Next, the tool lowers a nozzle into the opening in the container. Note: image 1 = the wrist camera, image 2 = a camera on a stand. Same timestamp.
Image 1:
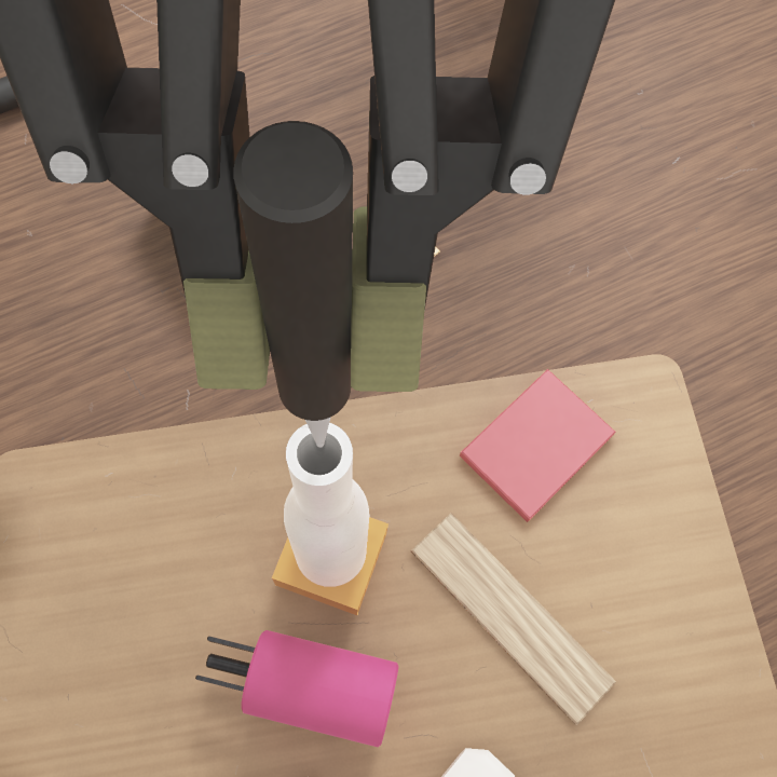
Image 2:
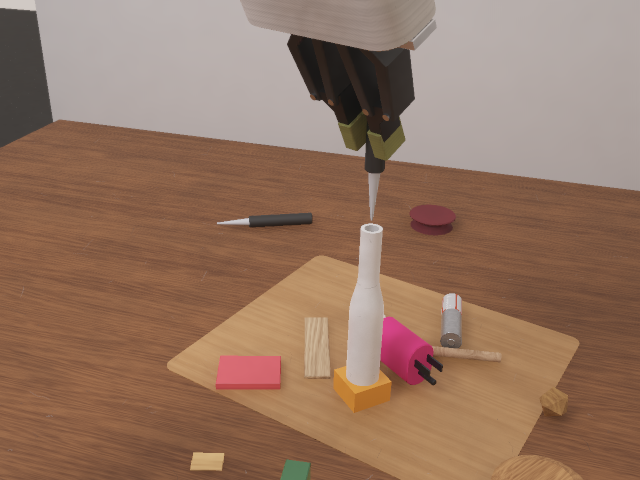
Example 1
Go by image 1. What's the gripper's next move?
It's lined up and straight, so push it straight in.
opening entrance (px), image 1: (319, 453)
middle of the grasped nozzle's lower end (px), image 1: (320, 443)
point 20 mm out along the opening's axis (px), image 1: (316, 426)
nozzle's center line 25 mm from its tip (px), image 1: (316, 407)
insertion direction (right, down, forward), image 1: [-0.04, 0.35, 0.94]
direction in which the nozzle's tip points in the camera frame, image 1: [-0.04, 0.35, 0.94]
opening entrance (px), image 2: (371, 228)
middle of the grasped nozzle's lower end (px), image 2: (371, 219)
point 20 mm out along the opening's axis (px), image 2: (373, 201)
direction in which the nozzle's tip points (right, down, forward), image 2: [-0.02, 0.89, 0.45]
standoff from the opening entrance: 6.4 mm
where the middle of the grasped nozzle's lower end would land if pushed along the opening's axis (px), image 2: (371, 228)
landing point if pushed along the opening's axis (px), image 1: (321, 451)

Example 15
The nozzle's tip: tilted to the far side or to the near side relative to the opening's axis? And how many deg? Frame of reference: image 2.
0 deg

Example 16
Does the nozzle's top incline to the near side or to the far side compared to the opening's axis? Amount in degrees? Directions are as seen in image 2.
0 deg

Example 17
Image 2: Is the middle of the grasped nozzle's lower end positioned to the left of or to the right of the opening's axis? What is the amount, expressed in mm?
0.5 mm left
